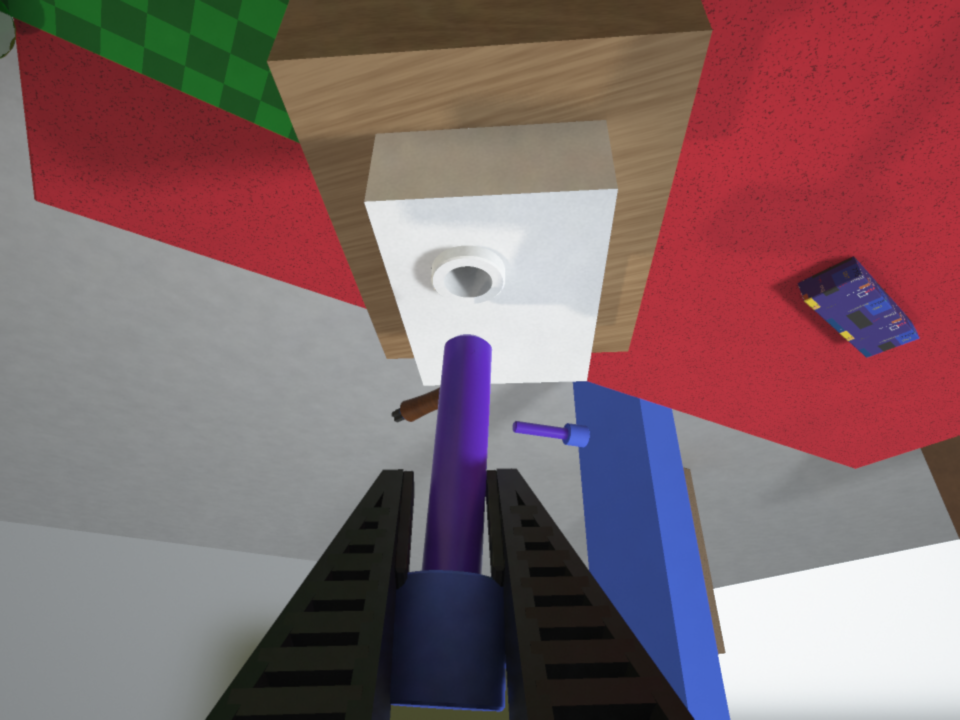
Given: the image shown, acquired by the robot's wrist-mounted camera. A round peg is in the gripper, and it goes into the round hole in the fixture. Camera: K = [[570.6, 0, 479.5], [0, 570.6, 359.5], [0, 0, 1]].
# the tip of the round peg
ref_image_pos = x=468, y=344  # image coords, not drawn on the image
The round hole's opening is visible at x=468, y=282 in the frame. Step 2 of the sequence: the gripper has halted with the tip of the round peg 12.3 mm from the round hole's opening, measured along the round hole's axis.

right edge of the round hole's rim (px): x=492, y=283
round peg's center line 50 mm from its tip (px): x=451, y=578
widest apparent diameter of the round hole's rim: 49 px
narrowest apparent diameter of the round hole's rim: 31 px
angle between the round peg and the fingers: 23°
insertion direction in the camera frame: [0.01, -0.85, 0.53]
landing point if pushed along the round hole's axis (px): x=469, y=301

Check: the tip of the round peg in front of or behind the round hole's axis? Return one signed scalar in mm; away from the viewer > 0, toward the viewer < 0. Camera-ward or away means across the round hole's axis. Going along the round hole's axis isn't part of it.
6.9

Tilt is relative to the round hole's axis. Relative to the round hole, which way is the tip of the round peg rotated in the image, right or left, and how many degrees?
Right, 2 degrees
